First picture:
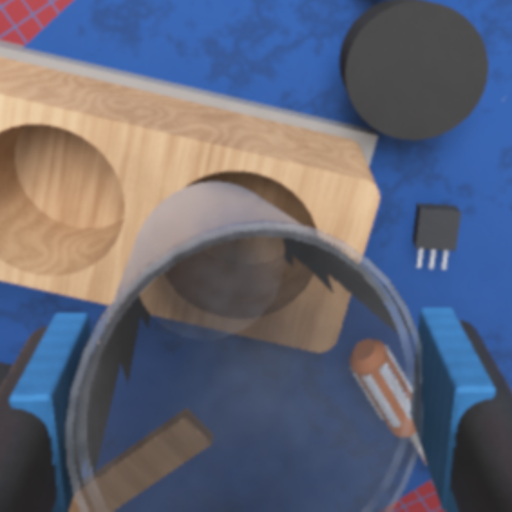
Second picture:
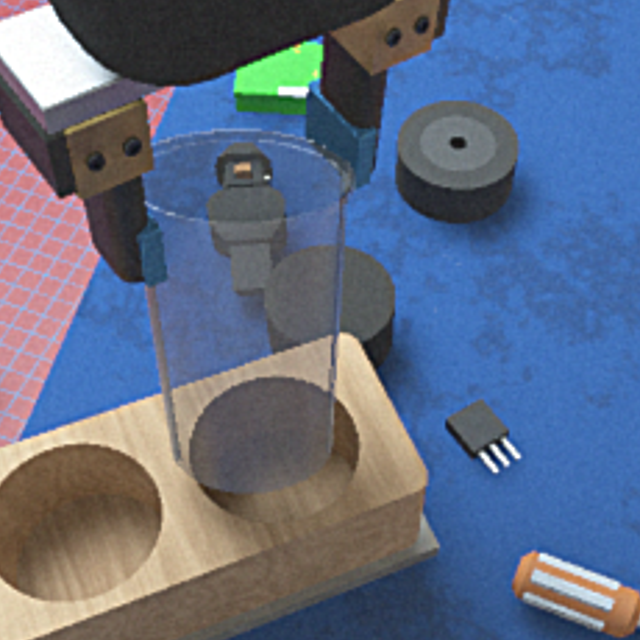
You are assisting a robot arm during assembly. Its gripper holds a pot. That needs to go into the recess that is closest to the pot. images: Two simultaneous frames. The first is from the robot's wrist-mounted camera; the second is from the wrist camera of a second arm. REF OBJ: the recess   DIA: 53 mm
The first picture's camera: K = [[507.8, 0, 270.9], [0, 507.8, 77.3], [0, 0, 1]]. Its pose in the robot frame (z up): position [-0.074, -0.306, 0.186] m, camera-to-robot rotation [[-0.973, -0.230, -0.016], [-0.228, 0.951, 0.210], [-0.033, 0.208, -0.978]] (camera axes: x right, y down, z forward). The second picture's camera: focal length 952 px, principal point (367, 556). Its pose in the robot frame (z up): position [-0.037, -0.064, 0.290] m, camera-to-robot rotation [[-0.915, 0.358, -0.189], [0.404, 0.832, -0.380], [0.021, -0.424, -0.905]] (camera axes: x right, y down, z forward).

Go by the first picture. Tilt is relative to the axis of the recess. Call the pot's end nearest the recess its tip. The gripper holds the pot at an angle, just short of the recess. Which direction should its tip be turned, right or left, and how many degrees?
Right, 9.9 degrees

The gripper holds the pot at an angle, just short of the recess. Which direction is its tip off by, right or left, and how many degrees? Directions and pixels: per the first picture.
Left, 9.9 degrees

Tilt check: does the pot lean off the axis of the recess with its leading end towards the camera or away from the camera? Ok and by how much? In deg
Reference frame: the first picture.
away, 18.7°

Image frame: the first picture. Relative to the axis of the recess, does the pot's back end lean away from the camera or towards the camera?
towards
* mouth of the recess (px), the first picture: (237, 247)
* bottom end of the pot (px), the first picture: (211, 260)
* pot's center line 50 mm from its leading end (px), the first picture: (233, 327)
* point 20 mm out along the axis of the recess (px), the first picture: (230, 284)
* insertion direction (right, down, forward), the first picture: [0.03, -0.21, 0.98]
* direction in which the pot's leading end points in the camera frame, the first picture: [-0.21, 0.07, 0.98]
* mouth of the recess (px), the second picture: (274, 446)
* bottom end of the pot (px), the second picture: (252, 441)
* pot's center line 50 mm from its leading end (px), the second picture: (244, 288)
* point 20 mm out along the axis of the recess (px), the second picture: (269, 410)
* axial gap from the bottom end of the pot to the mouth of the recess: 9.0 mm
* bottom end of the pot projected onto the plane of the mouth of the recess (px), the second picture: (254, 457)
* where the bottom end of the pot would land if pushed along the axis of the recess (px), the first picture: (215, 245)
